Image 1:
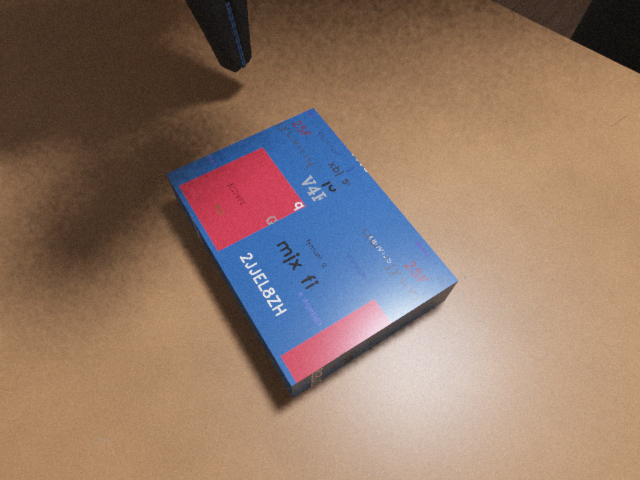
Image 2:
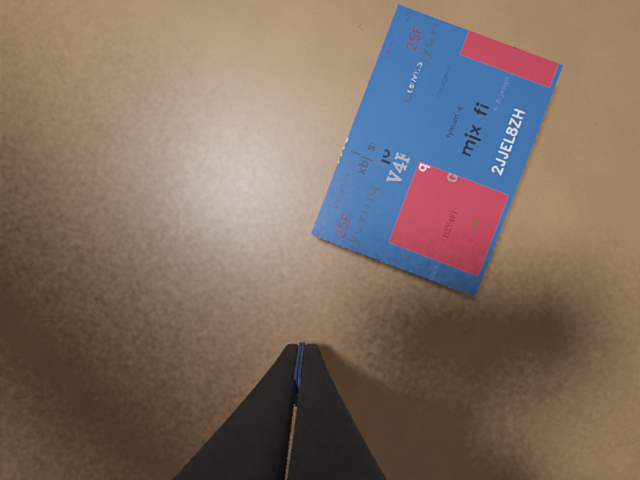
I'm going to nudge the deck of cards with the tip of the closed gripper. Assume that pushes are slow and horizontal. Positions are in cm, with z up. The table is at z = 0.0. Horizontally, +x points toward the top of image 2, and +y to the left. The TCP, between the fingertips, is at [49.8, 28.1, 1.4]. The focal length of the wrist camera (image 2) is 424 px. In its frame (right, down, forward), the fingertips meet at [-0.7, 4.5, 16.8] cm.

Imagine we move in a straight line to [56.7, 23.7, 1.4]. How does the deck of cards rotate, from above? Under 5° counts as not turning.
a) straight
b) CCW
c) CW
a
